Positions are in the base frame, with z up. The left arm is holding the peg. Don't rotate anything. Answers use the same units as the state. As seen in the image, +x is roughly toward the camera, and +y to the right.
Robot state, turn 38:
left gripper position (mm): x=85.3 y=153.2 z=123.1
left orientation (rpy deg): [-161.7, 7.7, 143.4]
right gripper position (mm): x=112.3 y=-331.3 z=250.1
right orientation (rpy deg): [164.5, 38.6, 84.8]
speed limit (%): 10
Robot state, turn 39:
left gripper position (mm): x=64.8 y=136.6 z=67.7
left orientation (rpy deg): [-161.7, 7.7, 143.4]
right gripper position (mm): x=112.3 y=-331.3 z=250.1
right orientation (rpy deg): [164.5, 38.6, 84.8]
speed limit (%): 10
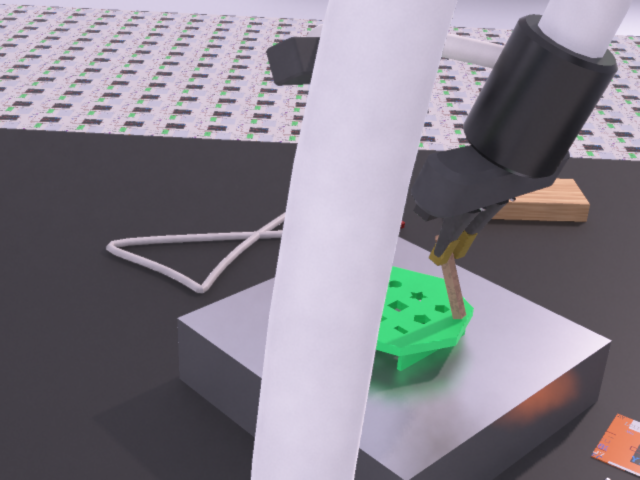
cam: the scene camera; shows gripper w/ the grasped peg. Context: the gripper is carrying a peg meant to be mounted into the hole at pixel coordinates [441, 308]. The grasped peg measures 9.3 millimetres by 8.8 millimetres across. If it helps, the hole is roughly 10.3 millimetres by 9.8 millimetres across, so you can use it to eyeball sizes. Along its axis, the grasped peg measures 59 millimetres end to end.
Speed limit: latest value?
10%
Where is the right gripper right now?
x=112.3 y=-331.3 z=250.1
